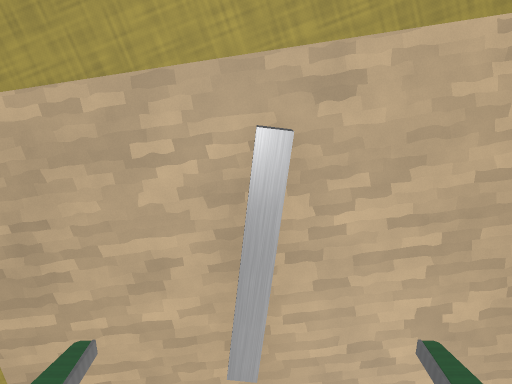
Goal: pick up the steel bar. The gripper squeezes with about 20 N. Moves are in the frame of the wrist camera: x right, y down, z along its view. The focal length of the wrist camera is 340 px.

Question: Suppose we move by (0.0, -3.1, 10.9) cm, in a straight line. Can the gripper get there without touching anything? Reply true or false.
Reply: true

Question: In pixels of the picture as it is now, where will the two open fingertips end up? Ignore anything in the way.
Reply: (181, 213) and (331, 213)

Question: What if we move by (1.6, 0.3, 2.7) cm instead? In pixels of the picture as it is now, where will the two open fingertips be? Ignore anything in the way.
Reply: (174, 320) and (424, 320)

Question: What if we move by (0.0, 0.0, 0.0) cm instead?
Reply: (97, 347) and (416, 347)
